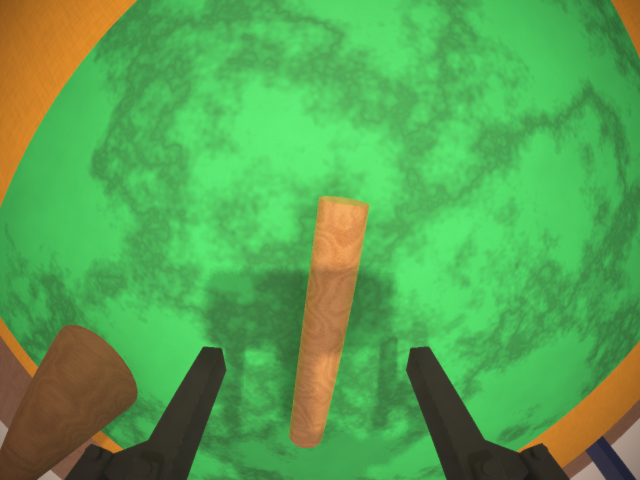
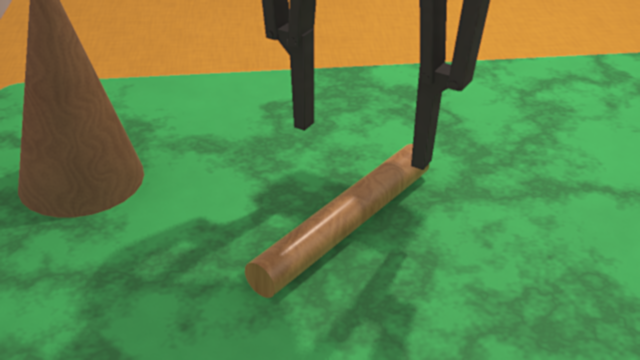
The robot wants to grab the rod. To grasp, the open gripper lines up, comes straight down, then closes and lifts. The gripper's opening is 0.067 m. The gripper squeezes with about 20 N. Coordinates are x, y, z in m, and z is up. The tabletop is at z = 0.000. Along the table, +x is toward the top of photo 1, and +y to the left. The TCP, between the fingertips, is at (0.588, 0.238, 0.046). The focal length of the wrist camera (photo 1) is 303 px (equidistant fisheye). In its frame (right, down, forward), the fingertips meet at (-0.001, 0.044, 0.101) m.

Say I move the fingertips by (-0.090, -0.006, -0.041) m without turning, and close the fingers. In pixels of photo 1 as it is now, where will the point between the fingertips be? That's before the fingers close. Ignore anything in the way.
(326, 428)

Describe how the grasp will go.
It's held firmly, and lifts cleanly.
